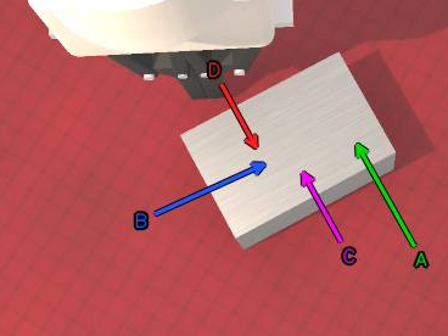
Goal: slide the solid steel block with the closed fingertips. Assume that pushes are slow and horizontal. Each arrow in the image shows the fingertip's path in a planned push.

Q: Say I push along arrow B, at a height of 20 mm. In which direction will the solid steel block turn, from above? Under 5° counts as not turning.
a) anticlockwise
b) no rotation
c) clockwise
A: b
